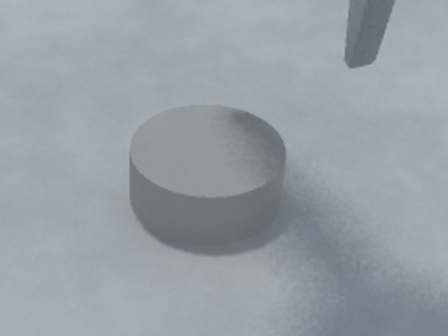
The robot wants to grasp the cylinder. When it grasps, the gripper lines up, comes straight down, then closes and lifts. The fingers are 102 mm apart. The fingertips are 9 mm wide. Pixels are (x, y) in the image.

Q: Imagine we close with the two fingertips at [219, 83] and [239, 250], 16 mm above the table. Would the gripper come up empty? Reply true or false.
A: false
